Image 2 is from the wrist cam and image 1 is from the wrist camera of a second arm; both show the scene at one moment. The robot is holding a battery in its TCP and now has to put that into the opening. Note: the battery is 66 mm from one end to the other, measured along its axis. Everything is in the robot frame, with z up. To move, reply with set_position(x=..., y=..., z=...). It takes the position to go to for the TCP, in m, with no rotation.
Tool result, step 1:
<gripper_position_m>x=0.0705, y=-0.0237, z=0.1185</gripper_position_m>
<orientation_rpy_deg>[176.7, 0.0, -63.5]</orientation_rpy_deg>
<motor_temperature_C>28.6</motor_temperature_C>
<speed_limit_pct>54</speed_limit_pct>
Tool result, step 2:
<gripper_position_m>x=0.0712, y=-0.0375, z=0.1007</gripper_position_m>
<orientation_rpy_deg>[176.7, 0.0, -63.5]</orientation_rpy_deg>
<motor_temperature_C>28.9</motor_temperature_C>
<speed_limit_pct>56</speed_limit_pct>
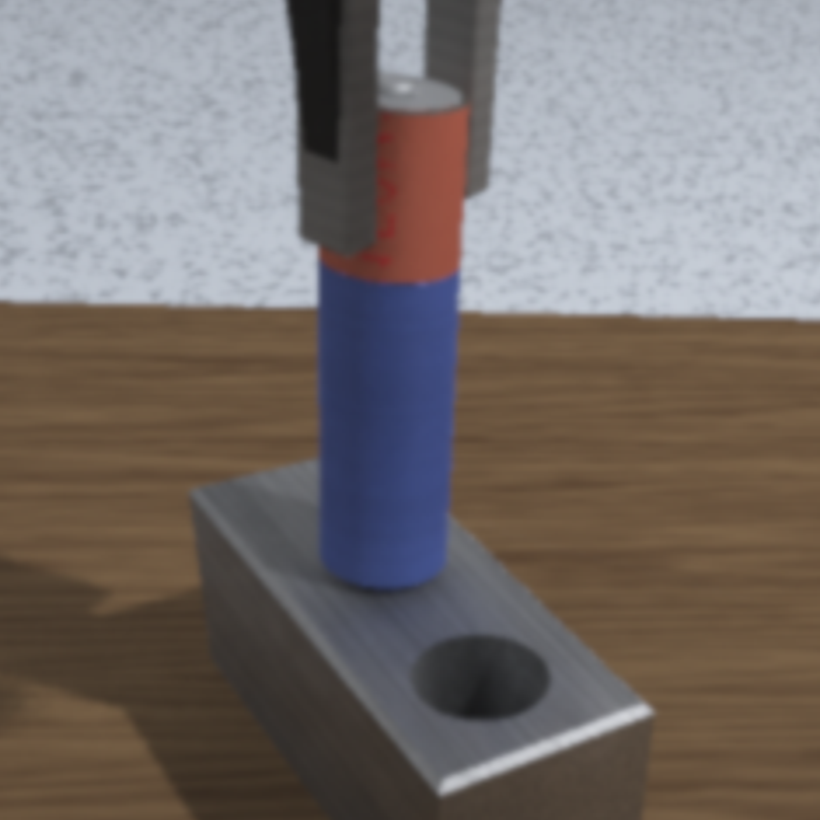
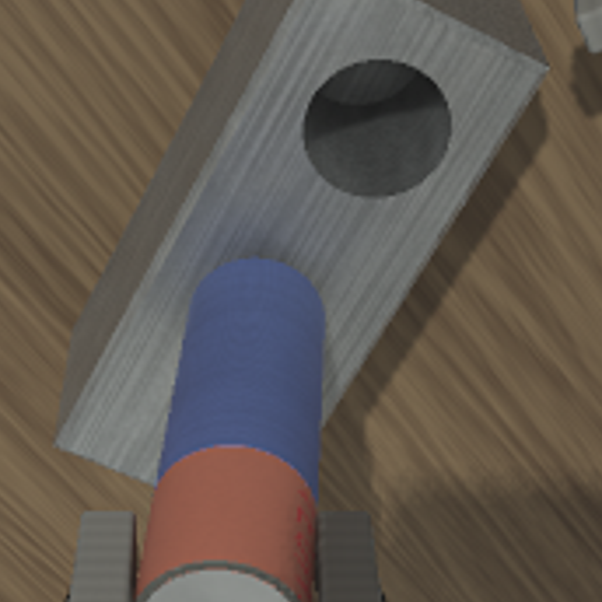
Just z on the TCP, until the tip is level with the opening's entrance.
set_position(x=0.0712, y=-0.0375, z=0.1000)
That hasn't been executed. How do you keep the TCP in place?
set_position(x=0.0712, y=-0.0375, z=0.1007)
